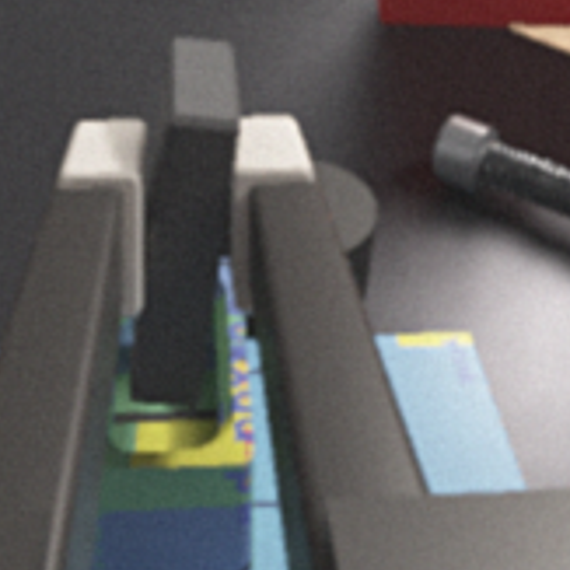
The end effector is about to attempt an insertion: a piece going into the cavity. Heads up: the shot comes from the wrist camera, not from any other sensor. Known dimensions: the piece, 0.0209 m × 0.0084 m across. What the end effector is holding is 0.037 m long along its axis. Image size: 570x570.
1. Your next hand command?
Tilt the piece's top 7.7° left and 2.1° closer to the camera, pivoting on its lower end. Then guide it straight in.
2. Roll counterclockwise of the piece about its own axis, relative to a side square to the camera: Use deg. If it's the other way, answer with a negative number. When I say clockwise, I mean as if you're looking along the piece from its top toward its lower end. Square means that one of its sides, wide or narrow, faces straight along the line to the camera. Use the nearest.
+5.1
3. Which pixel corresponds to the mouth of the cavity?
(165, 350)
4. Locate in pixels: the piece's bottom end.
(165, 345)
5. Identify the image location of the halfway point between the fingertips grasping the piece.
(186, 181)
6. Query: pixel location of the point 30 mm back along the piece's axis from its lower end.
(196, 126)
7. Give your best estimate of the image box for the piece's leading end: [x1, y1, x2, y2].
[134, 290, 193, 409]
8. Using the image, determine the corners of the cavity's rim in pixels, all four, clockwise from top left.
(118, 279), (214, 276), (222, 436), (104, 441)
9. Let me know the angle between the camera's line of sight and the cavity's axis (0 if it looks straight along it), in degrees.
47.7°
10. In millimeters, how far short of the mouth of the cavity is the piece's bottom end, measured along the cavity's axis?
1.0 mm
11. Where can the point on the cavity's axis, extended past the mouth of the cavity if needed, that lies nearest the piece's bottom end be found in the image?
(165, 343)
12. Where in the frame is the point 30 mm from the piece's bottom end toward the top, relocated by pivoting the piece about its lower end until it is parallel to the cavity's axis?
(162, 130)
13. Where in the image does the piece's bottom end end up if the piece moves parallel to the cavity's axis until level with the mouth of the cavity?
(165, 352)
